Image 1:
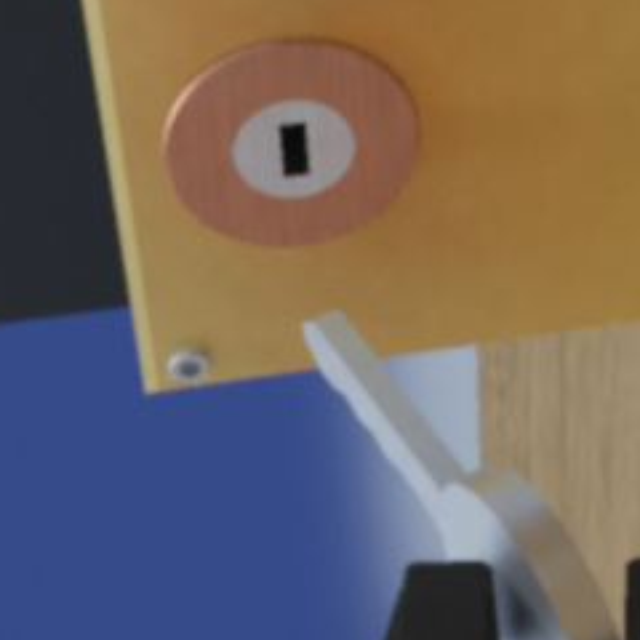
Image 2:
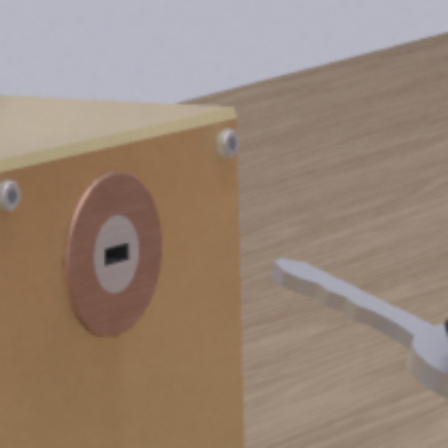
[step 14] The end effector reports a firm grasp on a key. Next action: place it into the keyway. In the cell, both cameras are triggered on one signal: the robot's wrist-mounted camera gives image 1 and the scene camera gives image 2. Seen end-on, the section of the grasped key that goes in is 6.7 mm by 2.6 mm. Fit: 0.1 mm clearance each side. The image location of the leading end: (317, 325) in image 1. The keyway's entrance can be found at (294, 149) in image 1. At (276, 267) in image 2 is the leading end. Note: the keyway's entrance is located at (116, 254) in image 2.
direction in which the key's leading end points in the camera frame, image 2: [-0.69, -0.40, 0.61]
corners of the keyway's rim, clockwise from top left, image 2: (103, 248), (128, 242), (128, 259), (104, 266)
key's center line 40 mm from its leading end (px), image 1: (546, 628)
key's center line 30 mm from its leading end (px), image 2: (438, 347)
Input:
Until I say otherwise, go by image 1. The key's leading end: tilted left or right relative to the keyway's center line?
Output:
left
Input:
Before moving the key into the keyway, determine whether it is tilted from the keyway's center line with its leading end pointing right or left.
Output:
left
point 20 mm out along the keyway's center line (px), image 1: (309, 266)
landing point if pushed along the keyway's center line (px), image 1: (293, 144)
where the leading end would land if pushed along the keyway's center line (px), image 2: (119, 253)
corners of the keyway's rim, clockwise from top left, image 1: (278, 124), (306, 121), (310, 174), (283, 177)
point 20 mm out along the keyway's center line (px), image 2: (222, 263)
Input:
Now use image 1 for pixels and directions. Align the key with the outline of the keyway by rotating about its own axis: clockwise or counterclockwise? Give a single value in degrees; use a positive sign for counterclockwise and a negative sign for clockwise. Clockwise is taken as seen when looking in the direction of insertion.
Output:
-4
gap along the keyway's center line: 29.5 mm
